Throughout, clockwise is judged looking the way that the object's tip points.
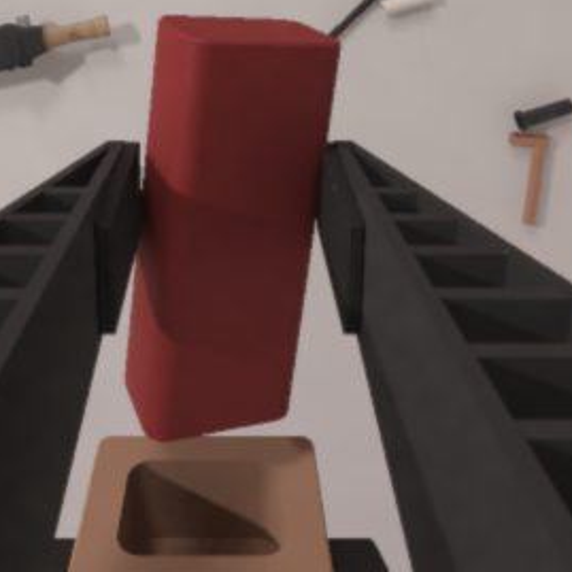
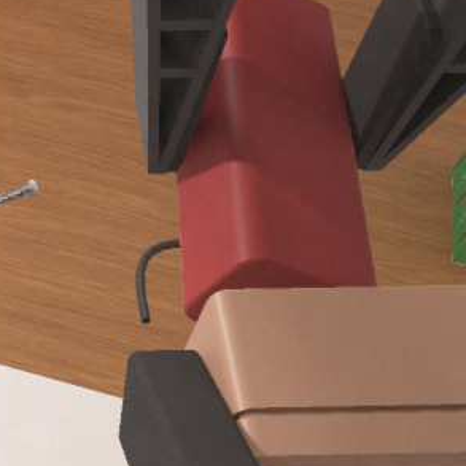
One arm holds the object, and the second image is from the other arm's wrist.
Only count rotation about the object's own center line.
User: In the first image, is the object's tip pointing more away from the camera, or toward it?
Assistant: Away
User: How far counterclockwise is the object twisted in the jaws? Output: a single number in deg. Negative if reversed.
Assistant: 22
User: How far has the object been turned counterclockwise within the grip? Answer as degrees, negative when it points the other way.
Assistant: 22
